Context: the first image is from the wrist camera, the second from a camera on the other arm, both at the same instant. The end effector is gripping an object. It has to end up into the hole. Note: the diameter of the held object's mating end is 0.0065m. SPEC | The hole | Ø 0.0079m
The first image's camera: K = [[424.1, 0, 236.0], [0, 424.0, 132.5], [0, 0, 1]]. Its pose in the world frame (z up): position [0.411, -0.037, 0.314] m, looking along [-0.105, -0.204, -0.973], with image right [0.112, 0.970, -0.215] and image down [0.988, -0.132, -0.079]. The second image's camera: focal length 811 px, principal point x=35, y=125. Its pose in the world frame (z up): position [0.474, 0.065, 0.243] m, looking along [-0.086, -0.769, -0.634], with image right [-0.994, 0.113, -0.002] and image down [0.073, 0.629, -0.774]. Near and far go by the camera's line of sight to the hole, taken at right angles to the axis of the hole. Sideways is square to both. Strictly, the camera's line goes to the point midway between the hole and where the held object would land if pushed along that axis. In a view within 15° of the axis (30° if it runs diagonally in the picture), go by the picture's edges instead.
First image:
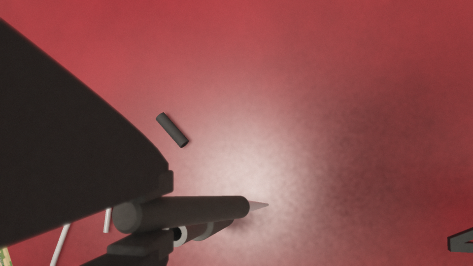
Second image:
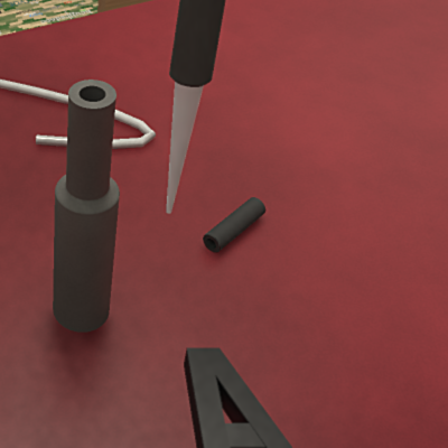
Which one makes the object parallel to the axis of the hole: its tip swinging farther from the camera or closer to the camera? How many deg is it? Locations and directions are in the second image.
Farther, 11 degrees

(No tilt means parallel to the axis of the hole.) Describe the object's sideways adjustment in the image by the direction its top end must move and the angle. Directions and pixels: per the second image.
Left, 2°

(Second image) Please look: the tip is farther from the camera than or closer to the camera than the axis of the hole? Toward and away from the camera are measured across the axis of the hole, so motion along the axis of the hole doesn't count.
Closer

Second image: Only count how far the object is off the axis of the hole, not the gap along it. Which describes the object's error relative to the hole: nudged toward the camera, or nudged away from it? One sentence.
It's nudged toward the camera.

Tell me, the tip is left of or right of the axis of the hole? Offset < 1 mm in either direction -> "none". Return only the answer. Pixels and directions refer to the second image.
Right
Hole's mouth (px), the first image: x=174, y=233
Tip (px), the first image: x=267, y=204
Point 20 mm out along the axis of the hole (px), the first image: x=159, y=239
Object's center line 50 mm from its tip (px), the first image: x=226, y=207
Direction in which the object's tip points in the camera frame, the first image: [0.39, 0.13, 0.91]
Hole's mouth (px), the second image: x=92, y=93
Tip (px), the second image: x=168, y=211
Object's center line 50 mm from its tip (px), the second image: x=199, y=19
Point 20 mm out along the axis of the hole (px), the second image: x=95, y=36
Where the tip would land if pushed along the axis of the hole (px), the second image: x=168, y=215
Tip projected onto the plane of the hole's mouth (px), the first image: x=268, y=204
